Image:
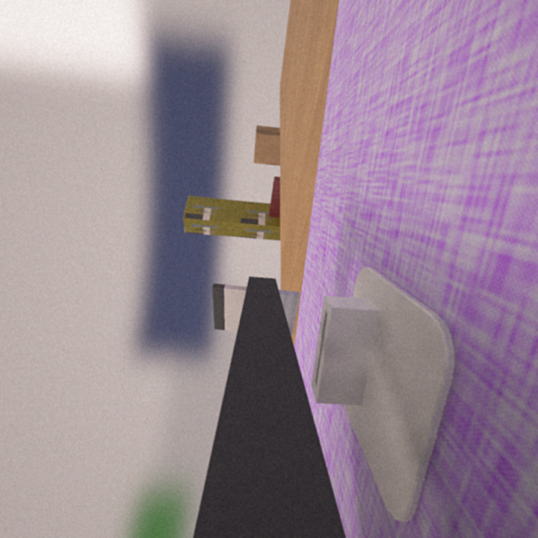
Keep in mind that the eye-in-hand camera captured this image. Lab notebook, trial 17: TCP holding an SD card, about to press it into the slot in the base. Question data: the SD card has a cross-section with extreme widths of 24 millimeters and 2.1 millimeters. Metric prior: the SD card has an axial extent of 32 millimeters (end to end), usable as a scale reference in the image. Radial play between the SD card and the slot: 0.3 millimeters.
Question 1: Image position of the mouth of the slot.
(320, 349)
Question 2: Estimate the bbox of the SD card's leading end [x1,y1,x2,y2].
[291, 291, 300, 336]
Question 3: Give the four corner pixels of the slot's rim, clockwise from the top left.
(325, 310), (327, 313), (316, 387), (314, 382)
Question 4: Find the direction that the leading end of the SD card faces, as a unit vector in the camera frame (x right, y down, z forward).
[1.00, 0.10, 0.01]
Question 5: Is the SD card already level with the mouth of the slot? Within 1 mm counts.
No
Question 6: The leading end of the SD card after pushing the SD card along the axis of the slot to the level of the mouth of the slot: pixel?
(305, 316)
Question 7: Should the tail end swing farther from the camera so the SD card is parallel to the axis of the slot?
No
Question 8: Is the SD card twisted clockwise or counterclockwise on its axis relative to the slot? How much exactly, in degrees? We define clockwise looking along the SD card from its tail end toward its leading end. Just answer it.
Clockwise, 26°
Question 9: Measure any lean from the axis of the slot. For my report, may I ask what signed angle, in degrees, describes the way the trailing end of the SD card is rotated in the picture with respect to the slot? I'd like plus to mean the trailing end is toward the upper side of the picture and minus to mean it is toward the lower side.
+2°
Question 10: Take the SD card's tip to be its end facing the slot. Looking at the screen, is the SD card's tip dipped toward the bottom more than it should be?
Yes
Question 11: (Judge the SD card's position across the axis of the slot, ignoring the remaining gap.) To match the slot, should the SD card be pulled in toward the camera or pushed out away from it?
Pulled in
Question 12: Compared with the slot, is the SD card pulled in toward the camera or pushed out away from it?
Pushed out
